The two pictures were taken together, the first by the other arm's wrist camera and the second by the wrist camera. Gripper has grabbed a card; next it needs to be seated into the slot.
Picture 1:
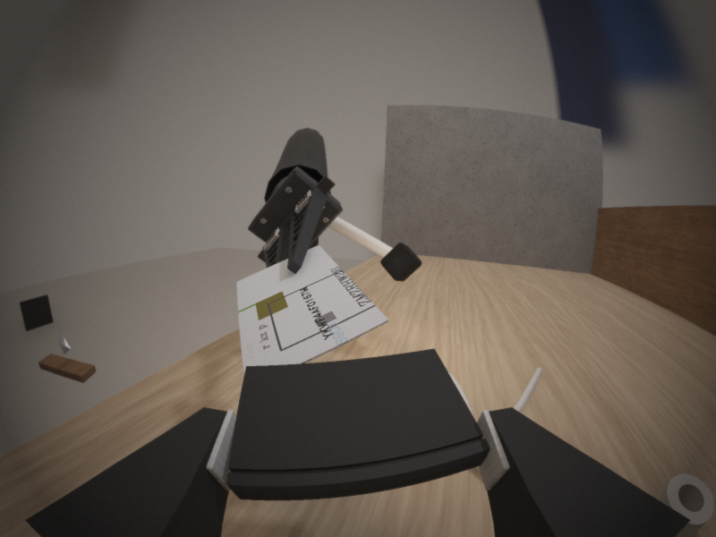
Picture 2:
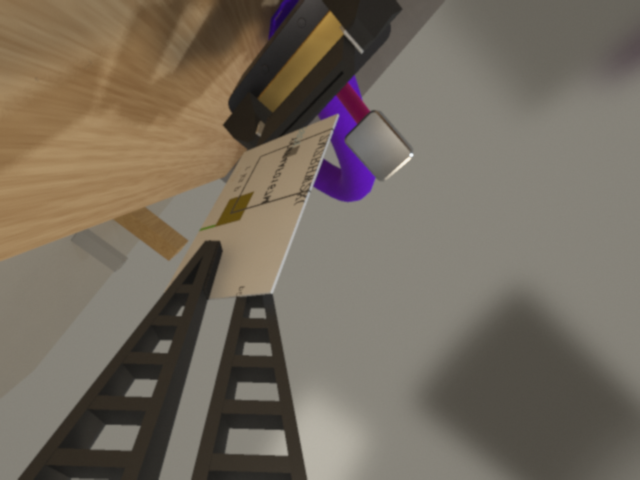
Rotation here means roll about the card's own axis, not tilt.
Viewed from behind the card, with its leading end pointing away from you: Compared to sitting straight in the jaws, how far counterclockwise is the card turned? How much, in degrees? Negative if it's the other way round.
32.1
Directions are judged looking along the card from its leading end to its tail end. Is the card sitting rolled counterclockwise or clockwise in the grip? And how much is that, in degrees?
clockwise, 32.1 degrees
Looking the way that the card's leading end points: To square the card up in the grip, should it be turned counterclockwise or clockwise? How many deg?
clockwise, 32.1 degrees
